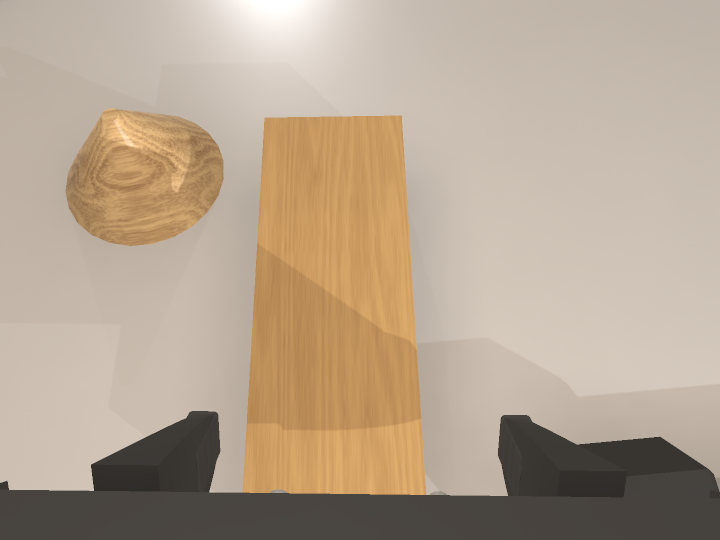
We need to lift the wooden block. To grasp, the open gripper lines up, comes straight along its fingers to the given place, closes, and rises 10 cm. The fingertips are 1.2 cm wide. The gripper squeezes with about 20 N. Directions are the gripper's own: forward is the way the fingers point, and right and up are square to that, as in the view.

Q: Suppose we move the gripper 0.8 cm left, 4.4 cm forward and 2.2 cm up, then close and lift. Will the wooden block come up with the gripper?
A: Yes.

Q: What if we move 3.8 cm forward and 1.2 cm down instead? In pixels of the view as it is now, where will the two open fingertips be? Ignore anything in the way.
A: (244, 408) and (474, 411)
